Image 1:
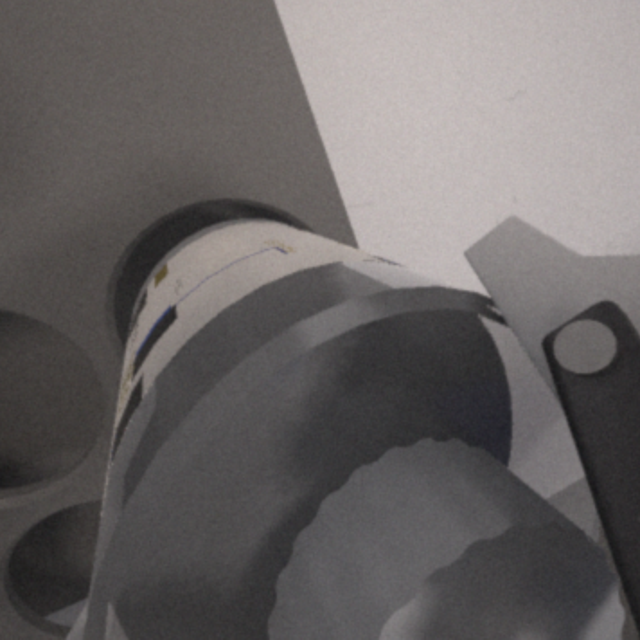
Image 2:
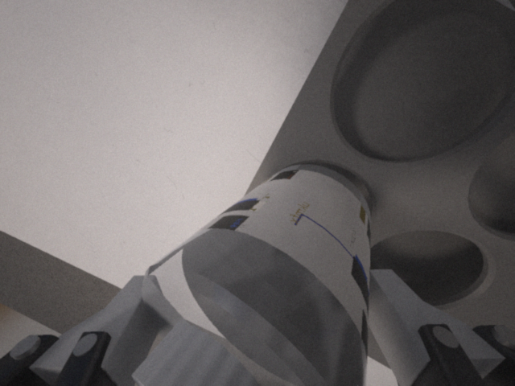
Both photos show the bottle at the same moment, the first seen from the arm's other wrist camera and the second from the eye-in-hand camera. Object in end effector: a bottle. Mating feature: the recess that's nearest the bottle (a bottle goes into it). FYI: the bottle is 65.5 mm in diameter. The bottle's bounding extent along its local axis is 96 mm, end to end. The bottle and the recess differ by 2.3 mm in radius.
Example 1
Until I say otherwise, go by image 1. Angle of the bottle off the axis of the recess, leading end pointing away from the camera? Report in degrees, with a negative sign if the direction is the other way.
11
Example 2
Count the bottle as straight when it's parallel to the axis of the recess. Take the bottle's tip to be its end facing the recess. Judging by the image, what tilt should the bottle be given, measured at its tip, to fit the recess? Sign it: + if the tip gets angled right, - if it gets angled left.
11°
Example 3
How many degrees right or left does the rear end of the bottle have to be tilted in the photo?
11° left.
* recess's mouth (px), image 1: (230,312)
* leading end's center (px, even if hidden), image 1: (247,326)
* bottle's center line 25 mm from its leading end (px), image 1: (269,361)
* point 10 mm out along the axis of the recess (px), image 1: (229,329)
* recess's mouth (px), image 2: (312,214)
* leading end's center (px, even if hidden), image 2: (308,215)
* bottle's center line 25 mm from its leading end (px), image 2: (294,239)
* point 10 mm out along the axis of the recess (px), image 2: (312,223)
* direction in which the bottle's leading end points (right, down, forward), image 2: [0.49, -0.39, 0.78]
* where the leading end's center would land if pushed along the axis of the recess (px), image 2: (308,208)
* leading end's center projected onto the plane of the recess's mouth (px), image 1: (246,312)
